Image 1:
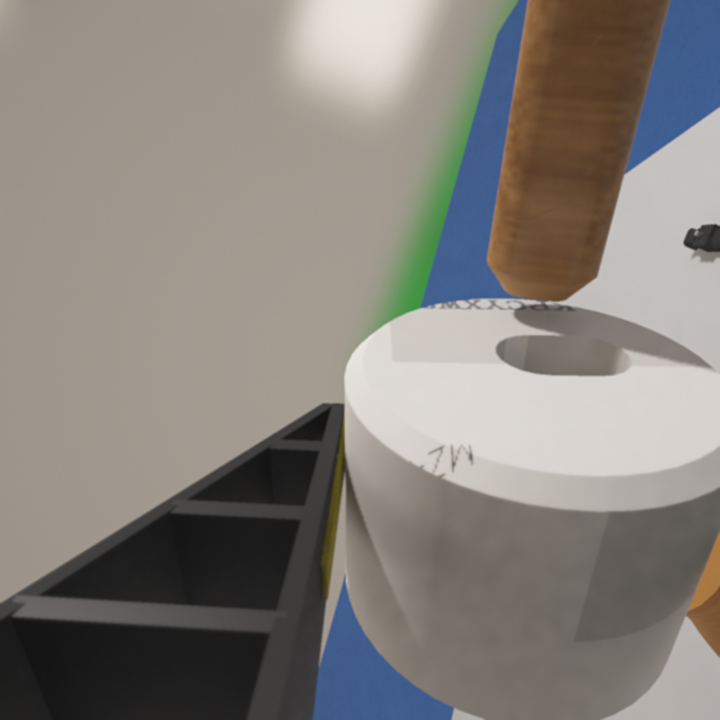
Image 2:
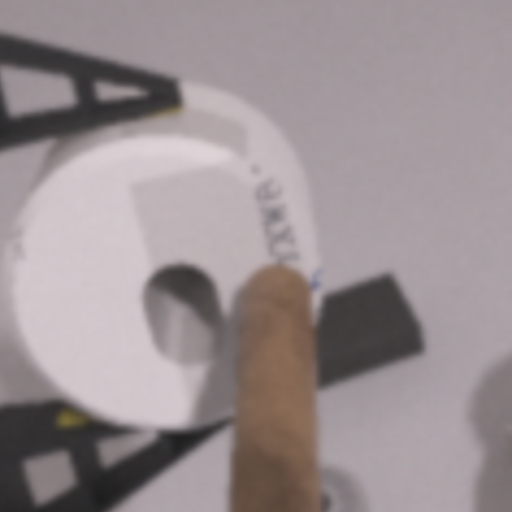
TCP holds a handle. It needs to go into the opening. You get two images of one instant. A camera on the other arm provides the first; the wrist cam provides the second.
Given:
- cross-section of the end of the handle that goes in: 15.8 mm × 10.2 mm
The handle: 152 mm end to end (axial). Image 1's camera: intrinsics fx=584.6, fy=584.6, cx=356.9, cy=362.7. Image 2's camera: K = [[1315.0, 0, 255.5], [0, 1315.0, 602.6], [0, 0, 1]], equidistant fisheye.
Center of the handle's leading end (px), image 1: (536, 291)
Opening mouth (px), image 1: (562, 354)
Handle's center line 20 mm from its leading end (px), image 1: (565, 151)
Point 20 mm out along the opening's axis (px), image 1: (592, 198)
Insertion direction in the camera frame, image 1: [-0.01, 0.88, 0.47]
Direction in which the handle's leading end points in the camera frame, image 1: [-0.04, 0.86, 0.51]
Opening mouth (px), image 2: (184, 315)
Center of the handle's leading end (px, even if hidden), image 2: (277, 302)
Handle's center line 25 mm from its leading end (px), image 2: (276, 383)
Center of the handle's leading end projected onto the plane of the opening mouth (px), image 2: (276, 293)
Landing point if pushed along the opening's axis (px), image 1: (533, 311)

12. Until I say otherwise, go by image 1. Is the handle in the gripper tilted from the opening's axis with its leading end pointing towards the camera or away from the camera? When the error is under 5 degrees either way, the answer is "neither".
neither

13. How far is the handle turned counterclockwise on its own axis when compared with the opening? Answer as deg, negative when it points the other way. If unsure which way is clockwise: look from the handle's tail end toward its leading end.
-13

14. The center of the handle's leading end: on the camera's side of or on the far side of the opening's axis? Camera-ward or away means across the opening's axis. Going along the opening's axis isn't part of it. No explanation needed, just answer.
Far side

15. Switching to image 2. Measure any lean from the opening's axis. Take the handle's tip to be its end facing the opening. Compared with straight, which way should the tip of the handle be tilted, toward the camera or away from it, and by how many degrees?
Away from the camera, 2°

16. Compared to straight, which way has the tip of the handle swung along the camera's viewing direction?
Toward the camera
